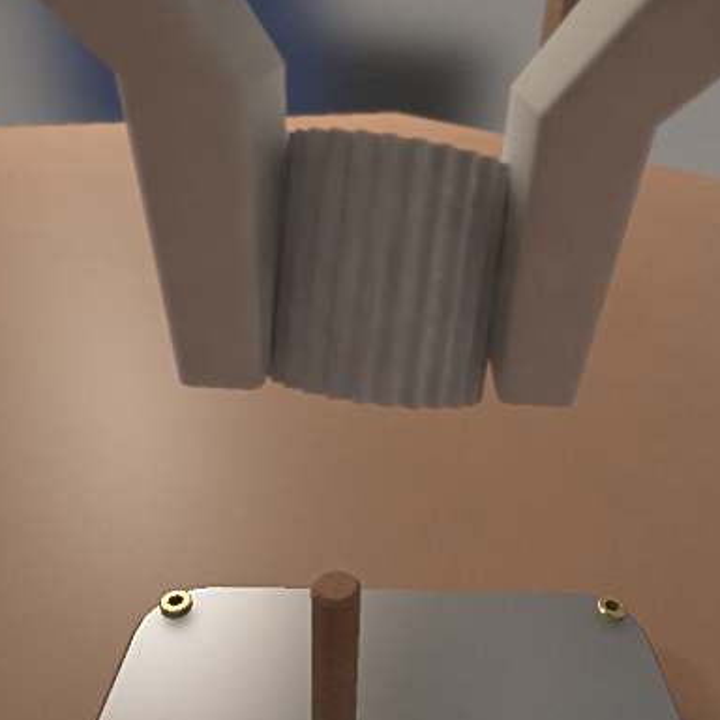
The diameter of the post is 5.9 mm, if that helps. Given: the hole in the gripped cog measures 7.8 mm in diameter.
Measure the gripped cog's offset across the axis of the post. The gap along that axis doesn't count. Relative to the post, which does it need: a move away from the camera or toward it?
toward
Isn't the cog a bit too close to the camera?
No
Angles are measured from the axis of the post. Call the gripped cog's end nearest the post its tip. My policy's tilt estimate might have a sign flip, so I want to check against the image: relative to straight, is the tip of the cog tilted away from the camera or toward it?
The tip is tilted toward the camera.
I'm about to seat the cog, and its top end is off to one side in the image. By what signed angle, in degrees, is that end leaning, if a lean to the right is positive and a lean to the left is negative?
5°
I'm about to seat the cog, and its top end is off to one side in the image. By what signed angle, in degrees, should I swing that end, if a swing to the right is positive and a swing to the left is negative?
-5°
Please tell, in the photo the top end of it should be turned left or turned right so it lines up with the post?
left
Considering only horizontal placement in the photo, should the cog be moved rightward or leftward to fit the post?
It should be moved leftward.
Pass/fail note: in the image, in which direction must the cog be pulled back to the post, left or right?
Left
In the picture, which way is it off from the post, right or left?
right
